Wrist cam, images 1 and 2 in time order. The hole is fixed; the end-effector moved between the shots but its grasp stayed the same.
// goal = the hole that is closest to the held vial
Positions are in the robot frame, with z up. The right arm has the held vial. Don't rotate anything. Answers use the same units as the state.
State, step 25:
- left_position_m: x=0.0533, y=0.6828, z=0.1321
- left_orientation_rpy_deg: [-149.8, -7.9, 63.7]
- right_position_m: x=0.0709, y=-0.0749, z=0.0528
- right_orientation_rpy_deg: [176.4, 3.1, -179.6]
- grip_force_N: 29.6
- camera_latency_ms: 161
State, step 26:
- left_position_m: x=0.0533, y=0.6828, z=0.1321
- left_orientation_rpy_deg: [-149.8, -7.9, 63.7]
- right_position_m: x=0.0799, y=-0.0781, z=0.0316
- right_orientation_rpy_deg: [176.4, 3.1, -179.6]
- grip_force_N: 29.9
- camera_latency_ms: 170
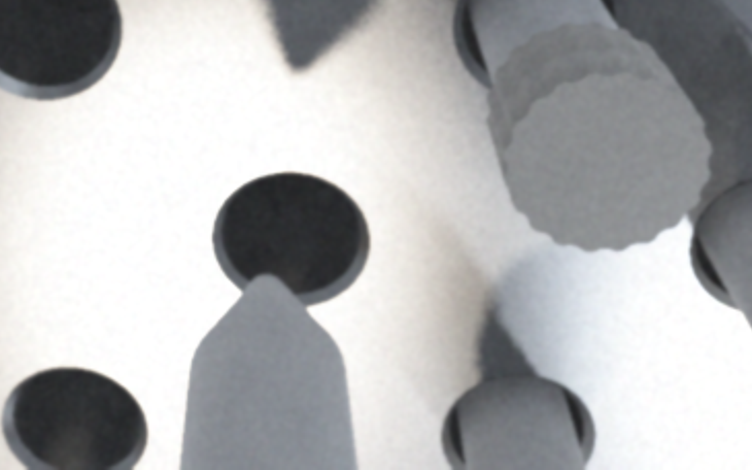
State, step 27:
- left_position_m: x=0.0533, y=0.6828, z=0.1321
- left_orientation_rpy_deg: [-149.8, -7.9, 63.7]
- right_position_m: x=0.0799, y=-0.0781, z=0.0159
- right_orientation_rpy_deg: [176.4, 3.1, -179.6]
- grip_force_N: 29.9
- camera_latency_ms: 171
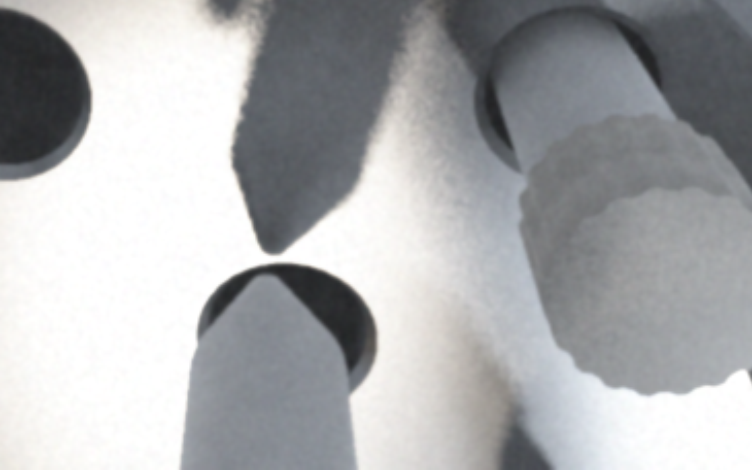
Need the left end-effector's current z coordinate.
0.1321
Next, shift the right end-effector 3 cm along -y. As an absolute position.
x=0.0799, y=-0.1081, z=0.0159
